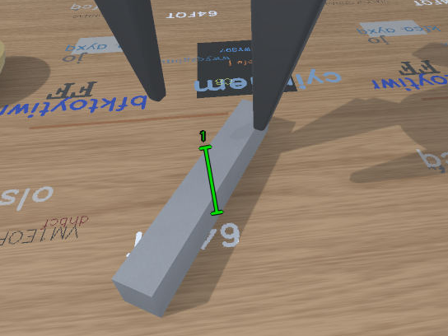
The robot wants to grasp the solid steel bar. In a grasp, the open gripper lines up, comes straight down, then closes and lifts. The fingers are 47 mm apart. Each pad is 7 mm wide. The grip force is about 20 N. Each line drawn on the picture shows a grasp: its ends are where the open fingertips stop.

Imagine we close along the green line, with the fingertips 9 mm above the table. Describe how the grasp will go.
A finger hits the solid steel bar on the way in.
